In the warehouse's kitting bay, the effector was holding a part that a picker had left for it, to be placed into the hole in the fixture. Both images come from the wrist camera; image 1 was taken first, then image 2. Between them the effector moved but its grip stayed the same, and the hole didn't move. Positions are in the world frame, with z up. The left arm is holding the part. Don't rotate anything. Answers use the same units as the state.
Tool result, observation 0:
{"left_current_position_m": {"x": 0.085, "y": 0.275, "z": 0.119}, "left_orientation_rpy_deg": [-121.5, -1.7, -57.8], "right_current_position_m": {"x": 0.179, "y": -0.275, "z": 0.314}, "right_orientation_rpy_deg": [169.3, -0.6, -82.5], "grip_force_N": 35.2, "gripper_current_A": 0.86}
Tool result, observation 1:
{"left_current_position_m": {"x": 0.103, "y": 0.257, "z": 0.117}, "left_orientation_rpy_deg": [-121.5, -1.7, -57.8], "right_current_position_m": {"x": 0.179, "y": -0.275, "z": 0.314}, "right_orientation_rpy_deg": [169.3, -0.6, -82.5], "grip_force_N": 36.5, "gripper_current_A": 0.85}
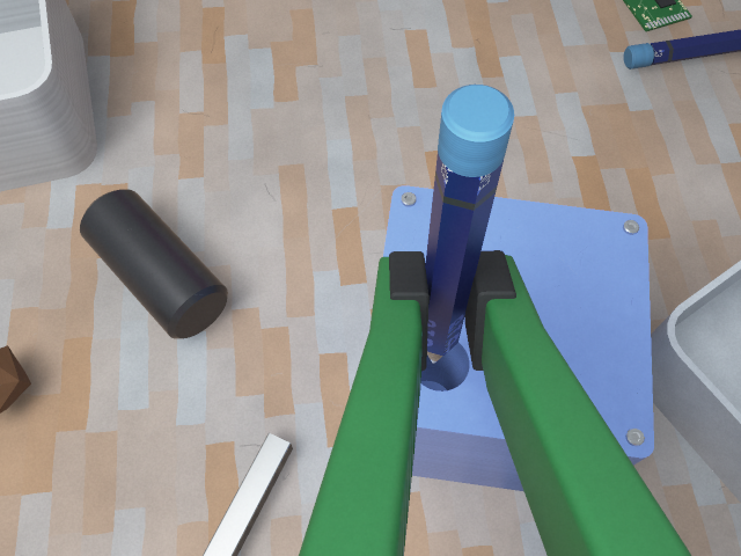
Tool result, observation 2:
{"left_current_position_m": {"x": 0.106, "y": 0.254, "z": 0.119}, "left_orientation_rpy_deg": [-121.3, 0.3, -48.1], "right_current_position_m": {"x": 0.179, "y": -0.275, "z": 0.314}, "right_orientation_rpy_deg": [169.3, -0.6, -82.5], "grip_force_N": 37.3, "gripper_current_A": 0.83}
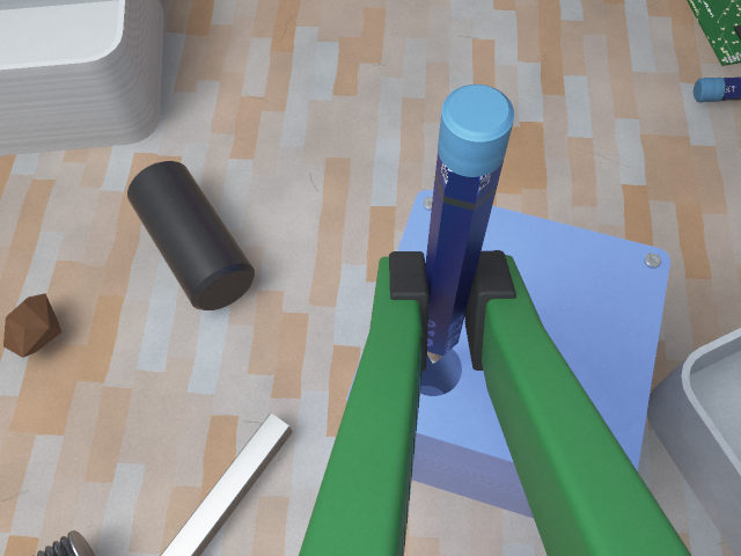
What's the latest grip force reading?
37.3 N
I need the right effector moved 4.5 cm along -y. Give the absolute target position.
{"x": 0.179, "y": -0.320, "z": 0.314}
